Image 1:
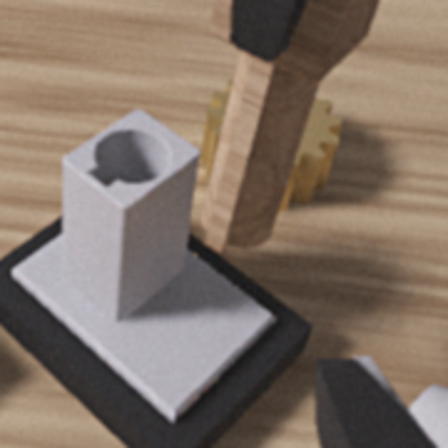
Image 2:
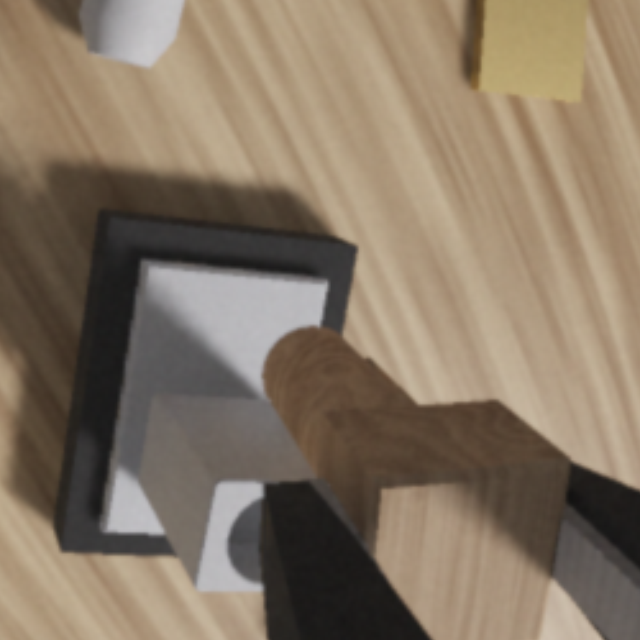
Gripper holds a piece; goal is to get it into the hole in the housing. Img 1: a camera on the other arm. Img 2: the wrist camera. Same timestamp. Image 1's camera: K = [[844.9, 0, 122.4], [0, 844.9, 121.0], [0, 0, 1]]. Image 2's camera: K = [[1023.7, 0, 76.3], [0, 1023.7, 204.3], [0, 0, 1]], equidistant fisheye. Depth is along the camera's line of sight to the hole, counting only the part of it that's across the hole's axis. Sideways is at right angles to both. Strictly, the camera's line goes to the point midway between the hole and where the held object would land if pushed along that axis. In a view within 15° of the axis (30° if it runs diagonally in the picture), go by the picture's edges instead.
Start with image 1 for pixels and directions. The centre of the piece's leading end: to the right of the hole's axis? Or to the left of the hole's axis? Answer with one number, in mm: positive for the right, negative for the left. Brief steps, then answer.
Tip at (236, 222), hole at (132, 155)
Gap along the axis ≈ 1.2 mm
Pushed straight in, it lands at (236, 225)
Its miss has a component of 111.8 px to the right
Scale that way ≈ 4.34 px/mm
Offset = 111.8 / 4.34 = 25.8 mm
Answer: 25.8

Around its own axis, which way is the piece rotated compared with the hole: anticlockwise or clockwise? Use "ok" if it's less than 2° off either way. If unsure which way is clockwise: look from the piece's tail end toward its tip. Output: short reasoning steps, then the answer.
Across its tip, its midline runs from (206, 205) to (268, 239)
Matched to the hole, that would run from (209, 202) to (265, 242)
So it's rolled about 9° anticlockwise
Answer: anticlockwise

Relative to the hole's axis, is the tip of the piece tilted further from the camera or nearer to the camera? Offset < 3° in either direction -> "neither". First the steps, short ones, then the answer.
If it were straight, the piece would be seen about 41° from end-on
It's seen about 48° from end-on
Its tail end leans 48 - 41 = 7° further from the camera, so its tip points nearer to the camera
Answer: nearer

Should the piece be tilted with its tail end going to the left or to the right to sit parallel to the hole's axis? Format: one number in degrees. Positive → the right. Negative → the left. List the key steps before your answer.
Tip at (236, 222)
30 mm back along its center line: (267, 114)
If it were straight, that would be at (257, 123)
The difference has a component of 9.8 px to the right
At about 5.08 px/mm, that's 9.8 / 5.08 = 1.9 mm
Its tail end leans asin(1.9 / 30) = 4° that way, so its tip points to the left
Answer: -4

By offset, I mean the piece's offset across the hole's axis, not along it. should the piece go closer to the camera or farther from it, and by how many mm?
farther from the camera, 17.3 mm

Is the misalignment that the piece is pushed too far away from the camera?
No
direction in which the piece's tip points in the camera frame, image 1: [-0.12, 0.79, 0.60]
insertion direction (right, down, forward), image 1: [-0.04, 0.73, 0.68]
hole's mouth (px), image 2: (277, 538)
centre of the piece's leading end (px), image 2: (309, 372)
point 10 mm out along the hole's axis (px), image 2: (297, 564)
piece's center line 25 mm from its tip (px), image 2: (351, 425)
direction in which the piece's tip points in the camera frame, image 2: [-0.03, -0.14, 0.99]
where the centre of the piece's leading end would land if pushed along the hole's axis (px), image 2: (306, 370)
